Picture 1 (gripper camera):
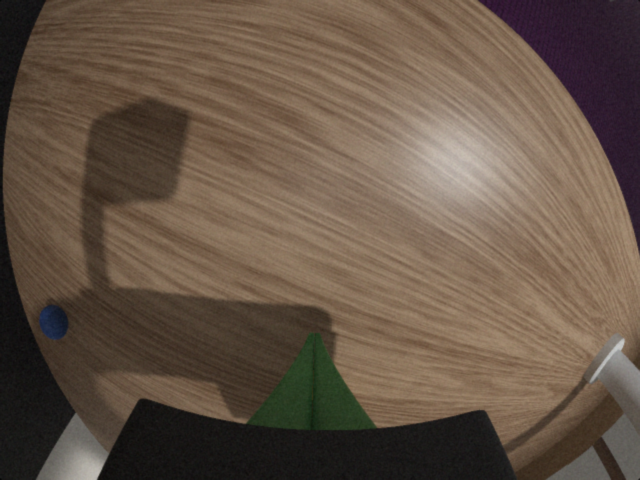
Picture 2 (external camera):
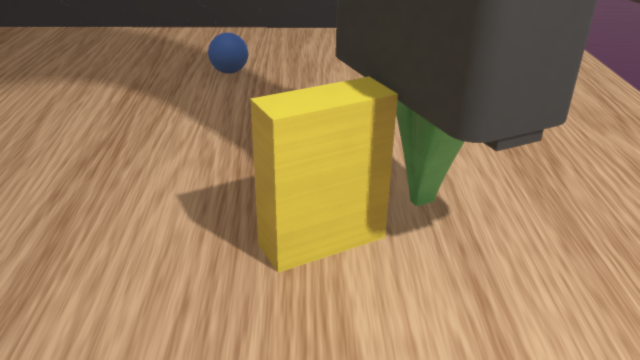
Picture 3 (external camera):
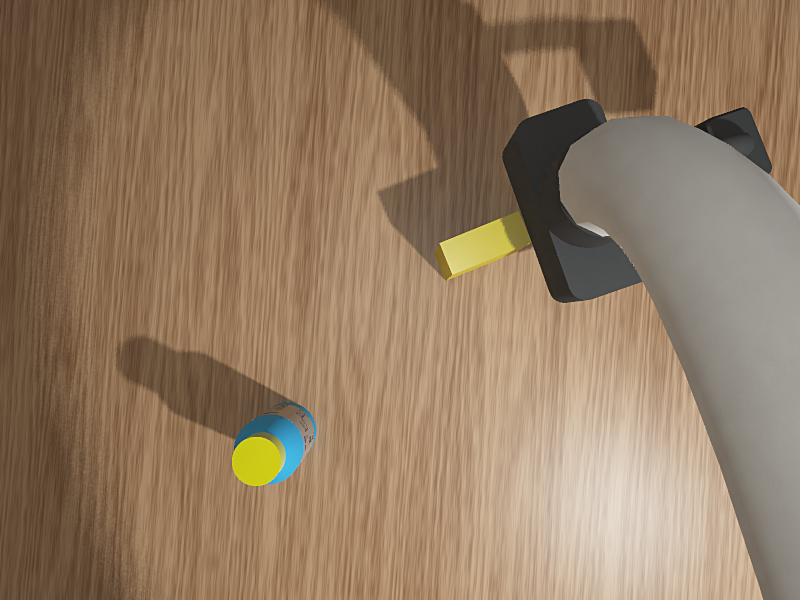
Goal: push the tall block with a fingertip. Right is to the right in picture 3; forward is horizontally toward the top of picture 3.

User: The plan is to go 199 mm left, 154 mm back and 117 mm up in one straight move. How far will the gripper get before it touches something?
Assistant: About 1 mm
